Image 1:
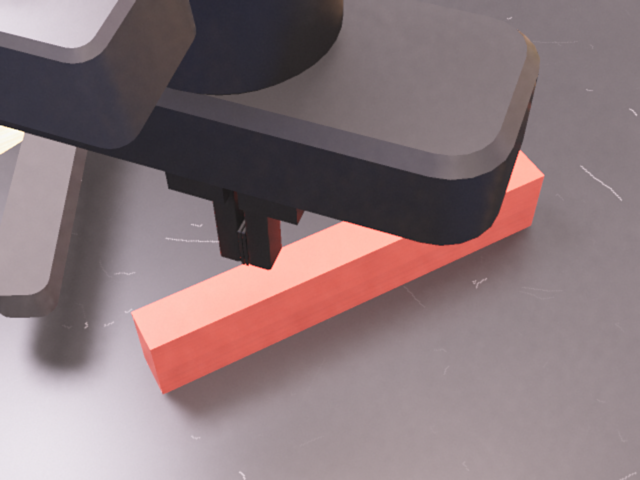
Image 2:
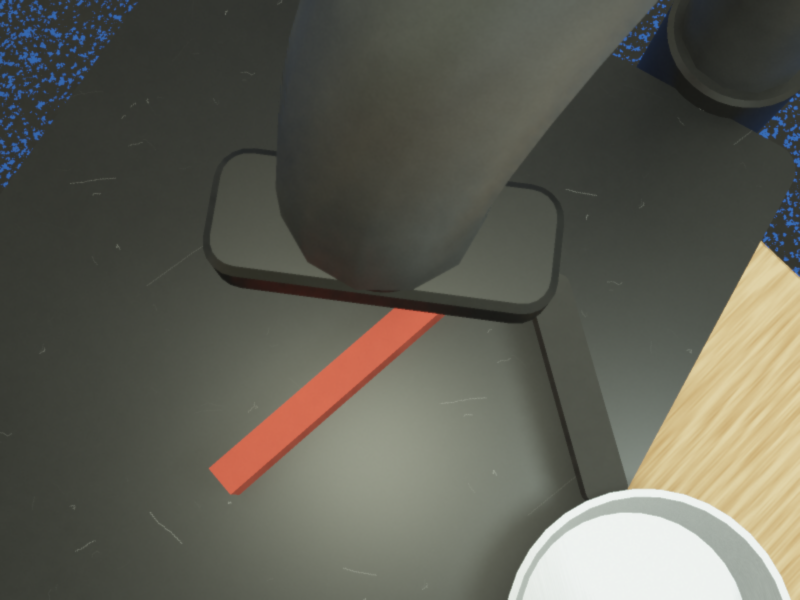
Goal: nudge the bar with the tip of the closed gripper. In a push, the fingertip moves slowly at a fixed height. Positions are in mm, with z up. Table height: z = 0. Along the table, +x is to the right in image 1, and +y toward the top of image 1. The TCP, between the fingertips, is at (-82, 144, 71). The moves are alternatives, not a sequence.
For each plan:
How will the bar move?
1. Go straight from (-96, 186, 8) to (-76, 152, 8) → It slides, and turns counterclockwise by about 20° (seen from above).
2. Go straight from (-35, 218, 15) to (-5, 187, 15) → It slides, and turns clockwise by about 20° (seen from above).
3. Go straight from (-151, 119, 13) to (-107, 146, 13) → It slides along with almost no turn.
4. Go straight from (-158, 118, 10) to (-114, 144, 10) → It slides along with almost no turn.
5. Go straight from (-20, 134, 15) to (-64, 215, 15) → It slides, and turns counterclockwise by about 30° (seen from above).
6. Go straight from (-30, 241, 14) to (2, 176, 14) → It slides, and turns clockwise by about 30° (seen from above).
